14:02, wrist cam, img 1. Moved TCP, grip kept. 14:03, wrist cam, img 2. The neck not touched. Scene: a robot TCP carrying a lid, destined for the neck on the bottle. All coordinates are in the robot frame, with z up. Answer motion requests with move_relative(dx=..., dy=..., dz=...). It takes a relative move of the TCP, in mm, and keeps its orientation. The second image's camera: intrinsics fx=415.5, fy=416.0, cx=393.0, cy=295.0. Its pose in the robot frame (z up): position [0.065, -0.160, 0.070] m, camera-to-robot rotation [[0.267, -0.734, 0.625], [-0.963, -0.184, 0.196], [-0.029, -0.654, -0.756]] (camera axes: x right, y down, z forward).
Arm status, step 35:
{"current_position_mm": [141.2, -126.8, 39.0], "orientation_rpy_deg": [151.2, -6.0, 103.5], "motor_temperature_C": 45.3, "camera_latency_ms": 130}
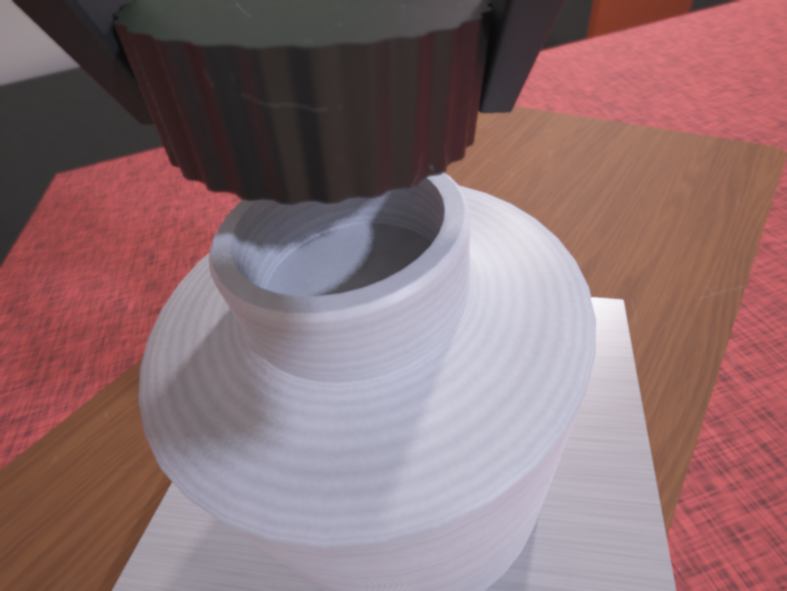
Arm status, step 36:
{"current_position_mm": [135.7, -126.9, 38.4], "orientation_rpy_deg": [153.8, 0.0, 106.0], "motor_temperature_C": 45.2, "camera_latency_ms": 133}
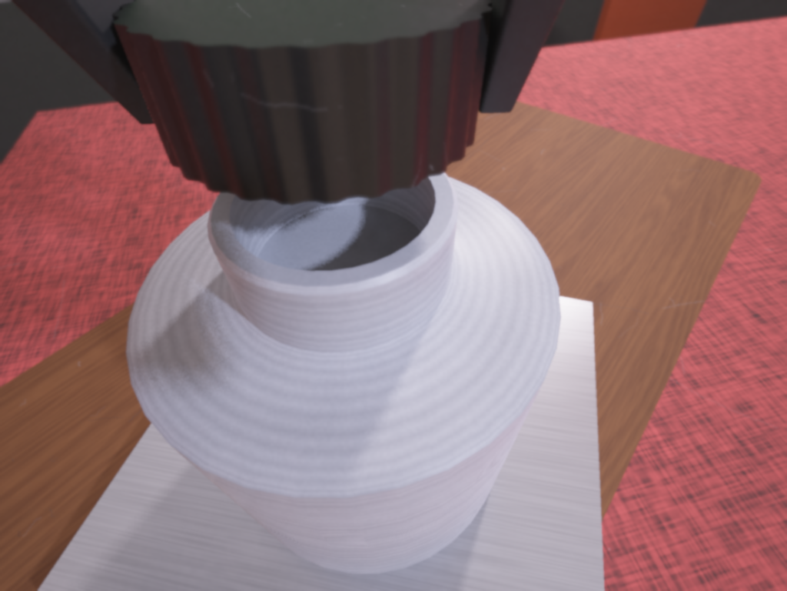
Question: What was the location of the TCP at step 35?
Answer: [141.2, -126.8, 39.0]
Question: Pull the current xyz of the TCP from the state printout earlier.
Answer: [135.7, -126.9, 38.4]
